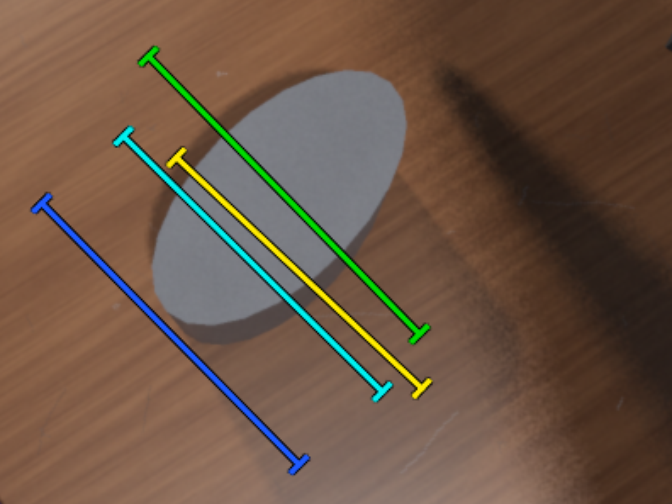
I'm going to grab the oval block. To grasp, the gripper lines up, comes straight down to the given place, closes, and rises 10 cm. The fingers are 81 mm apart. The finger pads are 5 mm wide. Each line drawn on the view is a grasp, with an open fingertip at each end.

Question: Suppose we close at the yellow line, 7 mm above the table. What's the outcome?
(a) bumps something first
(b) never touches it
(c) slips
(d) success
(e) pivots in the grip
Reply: d
